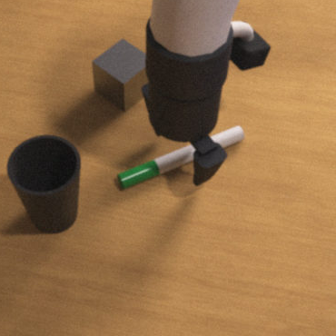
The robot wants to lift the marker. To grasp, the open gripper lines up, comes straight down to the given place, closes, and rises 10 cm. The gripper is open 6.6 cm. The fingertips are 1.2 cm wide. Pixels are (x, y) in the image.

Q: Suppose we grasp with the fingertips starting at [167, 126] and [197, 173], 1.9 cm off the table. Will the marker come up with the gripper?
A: No
